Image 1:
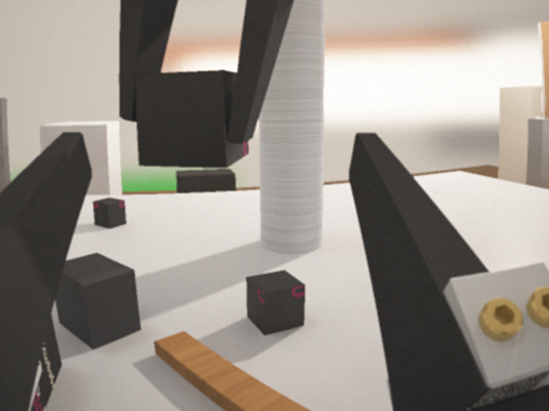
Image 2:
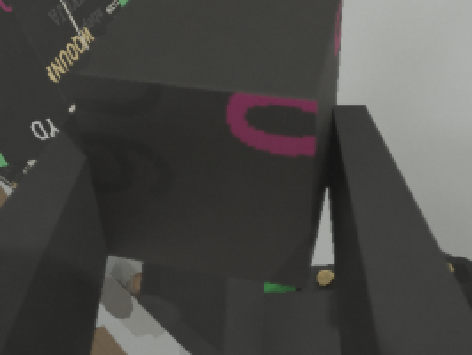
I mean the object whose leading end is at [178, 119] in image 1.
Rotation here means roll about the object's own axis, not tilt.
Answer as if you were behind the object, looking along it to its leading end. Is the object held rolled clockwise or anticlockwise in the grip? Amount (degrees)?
11 degrees clockwise
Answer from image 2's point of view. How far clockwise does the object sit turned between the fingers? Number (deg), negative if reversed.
11
